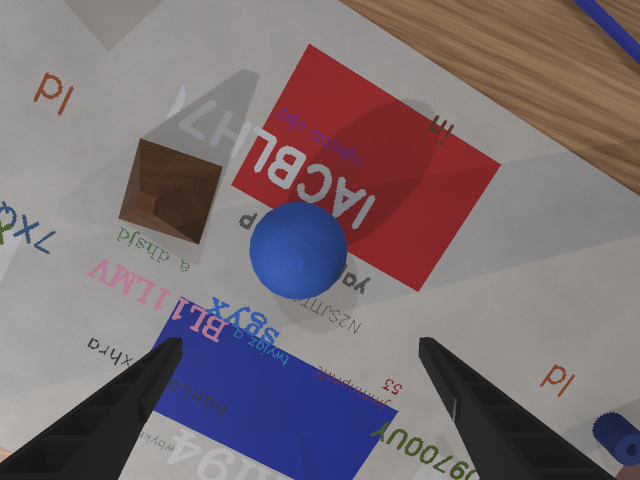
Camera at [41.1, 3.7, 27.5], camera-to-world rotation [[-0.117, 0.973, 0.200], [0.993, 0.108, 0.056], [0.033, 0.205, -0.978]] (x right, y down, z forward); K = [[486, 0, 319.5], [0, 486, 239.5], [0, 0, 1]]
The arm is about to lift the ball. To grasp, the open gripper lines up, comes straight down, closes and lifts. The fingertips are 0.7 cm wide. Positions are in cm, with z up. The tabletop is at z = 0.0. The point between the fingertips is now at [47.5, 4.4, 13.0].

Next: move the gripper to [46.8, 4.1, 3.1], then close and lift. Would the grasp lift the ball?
Yes

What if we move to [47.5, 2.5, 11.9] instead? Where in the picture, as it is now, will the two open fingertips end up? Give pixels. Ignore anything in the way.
[133, 327] and [355, 327]

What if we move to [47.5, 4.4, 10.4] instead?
[199, 317] and [402, 318]

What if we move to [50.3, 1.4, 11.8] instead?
[98, 397] and [314, 396]

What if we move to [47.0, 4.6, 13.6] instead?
[185, 339] and [432, 339]
